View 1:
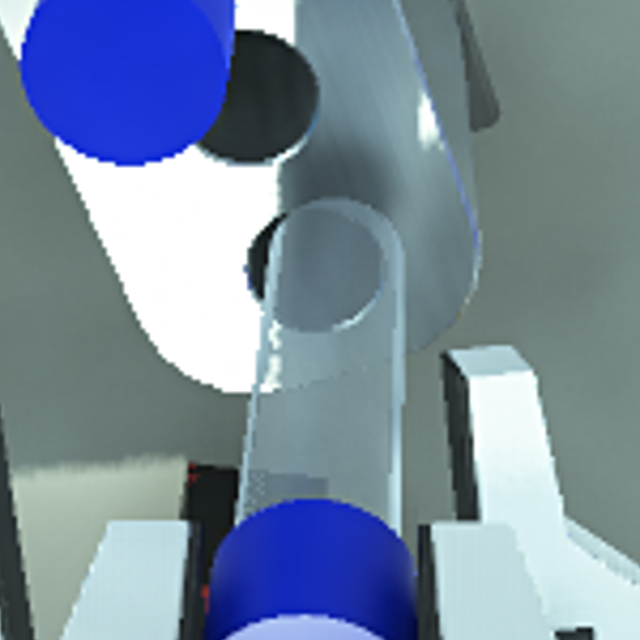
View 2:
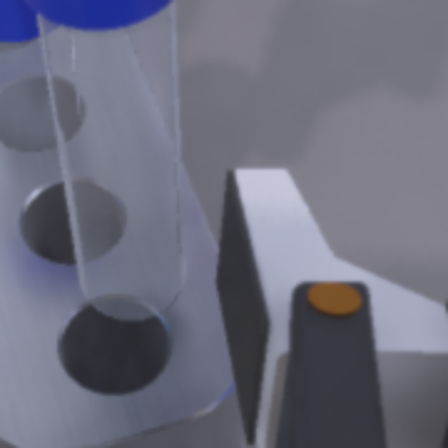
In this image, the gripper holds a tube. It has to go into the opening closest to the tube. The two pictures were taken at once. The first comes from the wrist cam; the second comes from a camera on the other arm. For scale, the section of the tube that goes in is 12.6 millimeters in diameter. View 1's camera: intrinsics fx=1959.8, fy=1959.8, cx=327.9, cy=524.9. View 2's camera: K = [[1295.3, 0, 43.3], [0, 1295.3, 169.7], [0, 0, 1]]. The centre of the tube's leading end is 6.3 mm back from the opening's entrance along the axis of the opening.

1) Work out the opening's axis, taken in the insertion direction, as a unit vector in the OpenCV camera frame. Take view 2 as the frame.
[0.10, 0.59, 0.80]
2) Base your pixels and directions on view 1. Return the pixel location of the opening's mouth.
[315, 271]
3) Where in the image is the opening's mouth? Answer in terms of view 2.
[114, 343]
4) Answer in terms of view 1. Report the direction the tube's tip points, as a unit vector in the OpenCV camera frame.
[0.03, -0.58, 0.81]
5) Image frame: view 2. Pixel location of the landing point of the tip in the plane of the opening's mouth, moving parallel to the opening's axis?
[134, 305]
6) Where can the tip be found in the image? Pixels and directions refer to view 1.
[336, 253]
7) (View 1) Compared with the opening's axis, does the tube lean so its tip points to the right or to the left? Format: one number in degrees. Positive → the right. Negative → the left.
1
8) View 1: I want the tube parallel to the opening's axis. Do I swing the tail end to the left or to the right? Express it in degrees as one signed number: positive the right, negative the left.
1
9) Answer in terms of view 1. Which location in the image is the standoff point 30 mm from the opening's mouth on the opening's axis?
[305, 439]
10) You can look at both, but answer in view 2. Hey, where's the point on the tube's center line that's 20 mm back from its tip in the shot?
[122, 180]
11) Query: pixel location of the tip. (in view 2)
[132, 278]
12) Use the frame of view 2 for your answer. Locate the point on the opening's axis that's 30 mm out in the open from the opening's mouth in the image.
[99, 202]
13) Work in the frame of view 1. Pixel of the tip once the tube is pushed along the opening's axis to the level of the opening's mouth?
[337, 222]
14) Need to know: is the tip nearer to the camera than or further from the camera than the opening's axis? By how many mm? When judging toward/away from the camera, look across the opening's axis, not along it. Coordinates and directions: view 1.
5 mm nearer
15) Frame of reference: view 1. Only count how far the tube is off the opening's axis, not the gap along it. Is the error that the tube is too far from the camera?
No
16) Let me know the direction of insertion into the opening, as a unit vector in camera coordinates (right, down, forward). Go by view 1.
[0.02, -0.59, 0.81]
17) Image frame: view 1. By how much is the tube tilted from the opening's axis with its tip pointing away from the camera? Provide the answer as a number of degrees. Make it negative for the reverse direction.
1
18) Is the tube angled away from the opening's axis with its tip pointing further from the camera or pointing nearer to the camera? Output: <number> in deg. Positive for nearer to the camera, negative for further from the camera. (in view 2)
1
